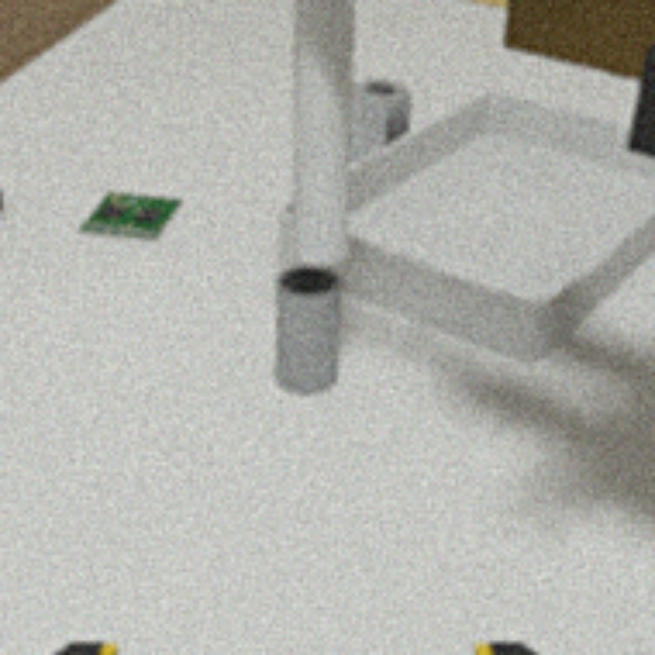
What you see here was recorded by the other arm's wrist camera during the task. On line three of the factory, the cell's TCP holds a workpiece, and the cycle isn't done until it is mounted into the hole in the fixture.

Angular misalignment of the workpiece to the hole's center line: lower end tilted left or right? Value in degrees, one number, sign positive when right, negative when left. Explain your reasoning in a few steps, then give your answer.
Lower end at [320, 250]
50 mm back along its center line: [323, 73]
If it were straight, that would be at [326, 72]
The difference has a component of 3.0 px left
At about 4.04 px/mm, that's 3.0 / 4.04 = 0.7 mm
Its tail end leans asin(0.7 / 50) = 1° that way, so its lower end points right
Answer: 1
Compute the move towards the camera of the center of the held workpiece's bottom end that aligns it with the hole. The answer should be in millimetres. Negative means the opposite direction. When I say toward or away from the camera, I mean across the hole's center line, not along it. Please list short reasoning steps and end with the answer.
Lower end at [320, 250], hole at [308, 281]
Gap along the axis ≈ 11.7 mm
Pushed straight in, it lands at [319, 287]
Its miss has a component of 6.1 px closer to the camera
Scale that way ≈ 1.79 px/mm
Offset = 6.1 / 1.79 = 3.4 mm
Answer: -3.4
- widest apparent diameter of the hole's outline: 55 px
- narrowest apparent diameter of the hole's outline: 28 px
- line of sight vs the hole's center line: 60°
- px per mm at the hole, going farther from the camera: 1.8
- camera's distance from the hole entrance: 29.6 cm
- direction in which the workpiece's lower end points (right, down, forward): [-0.01, 0.81, 0.59]
